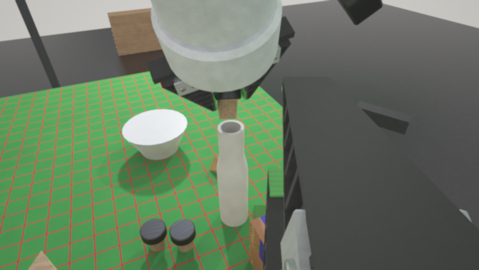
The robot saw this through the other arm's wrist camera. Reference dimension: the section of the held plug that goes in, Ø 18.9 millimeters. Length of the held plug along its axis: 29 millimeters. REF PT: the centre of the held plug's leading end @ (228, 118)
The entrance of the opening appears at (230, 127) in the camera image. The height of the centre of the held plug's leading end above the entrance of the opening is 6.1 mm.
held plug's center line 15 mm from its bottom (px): (227, 102)
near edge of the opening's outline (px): (231, 133)
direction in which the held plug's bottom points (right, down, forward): [0.04, 1.00, 0.09]
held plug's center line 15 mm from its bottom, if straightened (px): (227, 104)
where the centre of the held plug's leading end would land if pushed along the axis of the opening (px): (228, 124)

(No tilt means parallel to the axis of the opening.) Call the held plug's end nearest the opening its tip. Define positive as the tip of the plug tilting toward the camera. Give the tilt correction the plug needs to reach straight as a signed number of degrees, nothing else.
-31

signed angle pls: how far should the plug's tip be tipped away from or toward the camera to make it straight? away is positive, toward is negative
+31°

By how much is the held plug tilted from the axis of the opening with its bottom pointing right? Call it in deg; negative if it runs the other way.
0
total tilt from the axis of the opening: 31°
